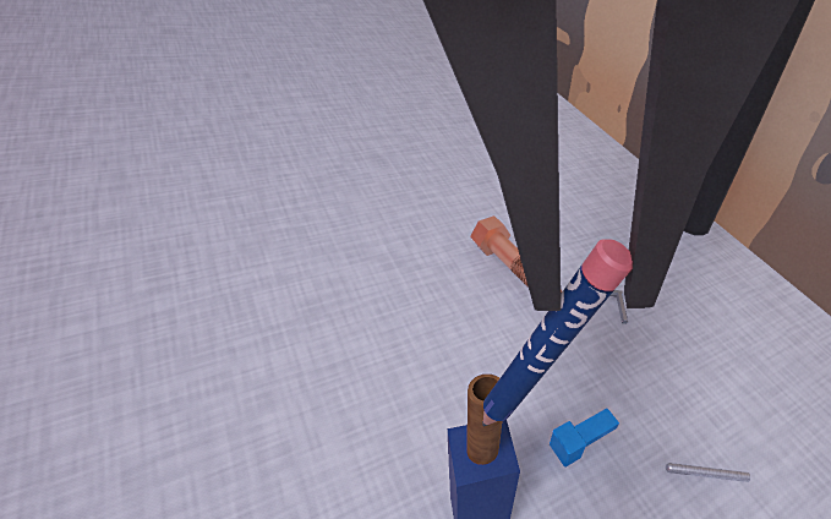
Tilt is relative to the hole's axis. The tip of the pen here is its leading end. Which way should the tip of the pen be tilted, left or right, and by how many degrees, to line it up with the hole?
Right, 18 degrees
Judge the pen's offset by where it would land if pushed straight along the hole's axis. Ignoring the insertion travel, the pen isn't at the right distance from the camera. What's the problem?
It's too close to the camera.
